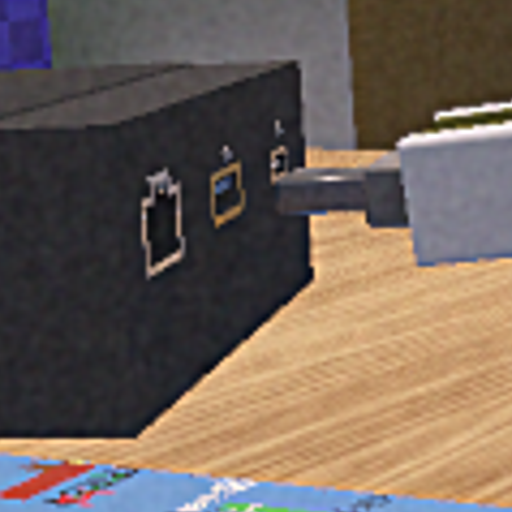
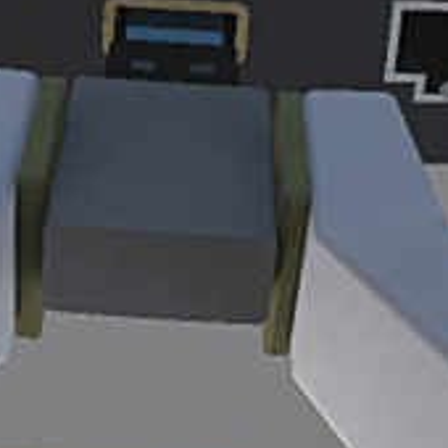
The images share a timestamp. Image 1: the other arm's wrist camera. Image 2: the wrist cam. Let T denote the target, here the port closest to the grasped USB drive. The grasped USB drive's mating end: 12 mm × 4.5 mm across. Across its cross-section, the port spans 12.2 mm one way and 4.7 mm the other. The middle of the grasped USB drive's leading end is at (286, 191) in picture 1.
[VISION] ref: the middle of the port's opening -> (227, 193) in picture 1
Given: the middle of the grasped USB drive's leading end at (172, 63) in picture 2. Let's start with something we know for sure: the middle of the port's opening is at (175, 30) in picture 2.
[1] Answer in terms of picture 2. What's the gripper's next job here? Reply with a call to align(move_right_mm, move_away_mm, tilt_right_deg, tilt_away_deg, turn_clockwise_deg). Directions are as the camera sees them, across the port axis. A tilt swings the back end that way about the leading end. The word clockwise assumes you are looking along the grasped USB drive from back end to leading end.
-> align(0.0, 0.0, 0, 0, 0)
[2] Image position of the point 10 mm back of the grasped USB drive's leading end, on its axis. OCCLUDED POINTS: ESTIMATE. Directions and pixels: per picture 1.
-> (361, 189)
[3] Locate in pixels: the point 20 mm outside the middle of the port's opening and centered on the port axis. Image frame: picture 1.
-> (376, 188)
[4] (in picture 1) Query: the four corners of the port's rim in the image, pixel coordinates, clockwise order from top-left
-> (213, 182), (238, 169), (240, 203), (216, 218)
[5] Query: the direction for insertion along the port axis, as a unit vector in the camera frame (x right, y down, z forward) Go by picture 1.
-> [-0.98, 0.03, 0.19]
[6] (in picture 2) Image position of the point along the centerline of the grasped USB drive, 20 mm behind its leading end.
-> (165, 164)
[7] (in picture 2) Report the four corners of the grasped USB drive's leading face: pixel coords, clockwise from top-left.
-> (110, 37), (238, 45), (234, 88), (107, 80)
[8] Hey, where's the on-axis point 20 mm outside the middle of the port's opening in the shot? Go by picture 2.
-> (168, 121)
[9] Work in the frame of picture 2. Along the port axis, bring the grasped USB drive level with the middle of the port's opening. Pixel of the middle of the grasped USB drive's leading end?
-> (175, 30)
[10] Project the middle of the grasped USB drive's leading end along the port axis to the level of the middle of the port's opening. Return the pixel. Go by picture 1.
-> (227, 193)
